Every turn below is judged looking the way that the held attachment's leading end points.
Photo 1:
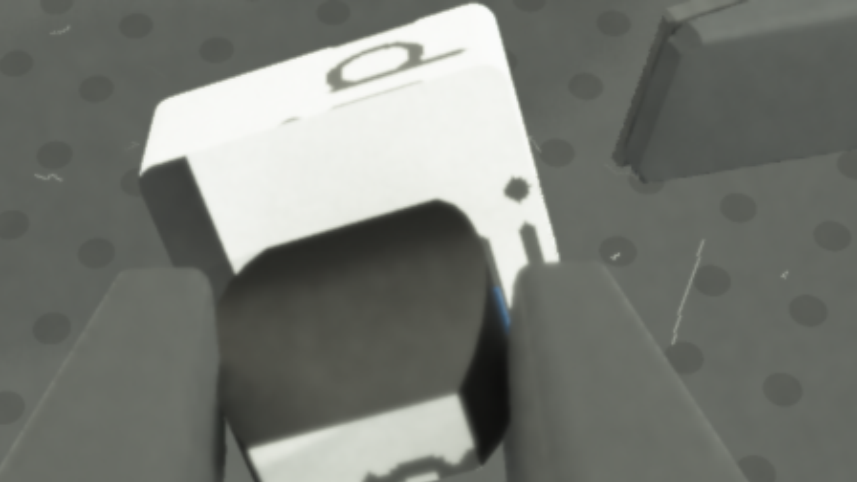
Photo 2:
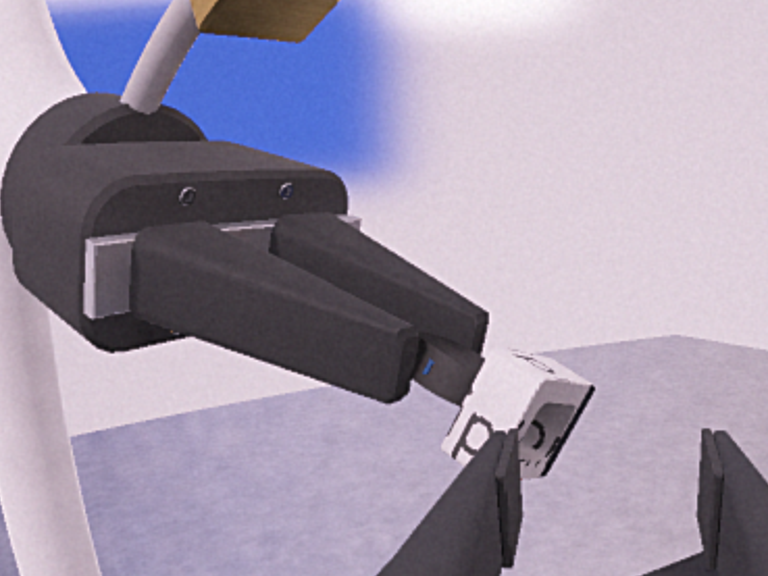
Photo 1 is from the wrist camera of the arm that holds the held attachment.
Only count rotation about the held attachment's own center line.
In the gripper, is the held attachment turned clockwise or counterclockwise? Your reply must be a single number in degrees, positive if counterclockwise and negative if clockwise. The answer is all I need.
17
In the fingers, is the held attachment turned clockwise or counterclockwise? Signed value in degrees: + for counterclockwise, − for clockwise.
17
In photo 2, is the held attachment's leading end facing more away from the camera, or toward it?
toward
